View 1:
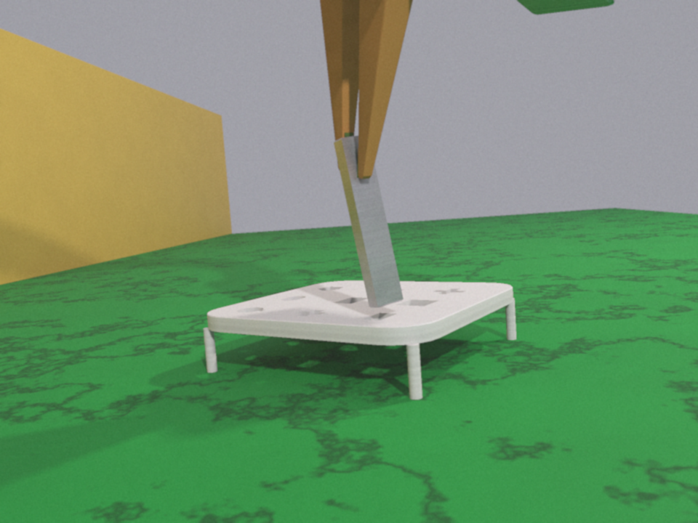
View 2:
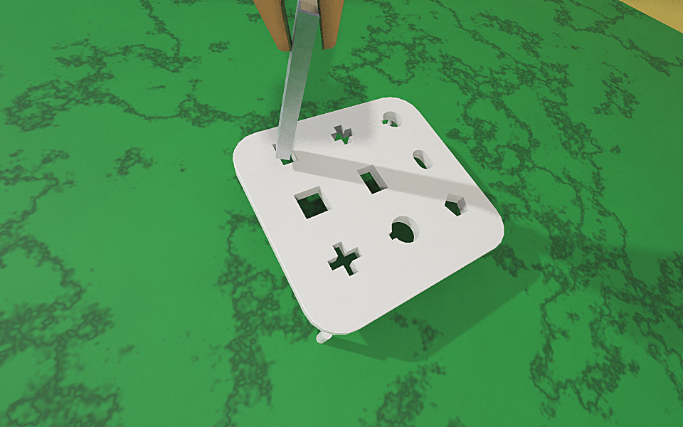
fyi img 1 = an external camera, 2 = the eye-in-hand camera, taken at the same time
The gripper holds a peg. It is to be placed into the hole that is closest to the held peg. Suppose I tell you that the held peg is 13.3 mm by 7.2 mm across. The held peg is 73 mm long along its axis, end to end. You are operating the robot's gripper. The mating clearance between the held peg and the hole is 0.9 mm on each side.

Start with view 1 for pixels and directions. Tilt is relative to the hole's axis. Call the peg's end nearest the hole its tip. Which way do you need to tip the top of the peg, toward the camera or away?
toward
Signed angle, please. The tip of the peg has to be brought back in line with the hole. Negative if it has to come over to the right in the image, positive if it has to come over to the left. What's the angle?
8°
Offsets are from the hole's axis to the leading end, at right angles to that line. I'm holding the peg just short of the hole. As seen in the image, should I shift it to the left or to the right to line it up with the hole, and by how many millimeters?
To the left, 3.3 mm
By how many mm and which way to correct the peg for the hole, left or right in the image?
3.3 mm left
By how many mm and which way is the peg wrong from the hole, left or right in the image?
3.3 mm right
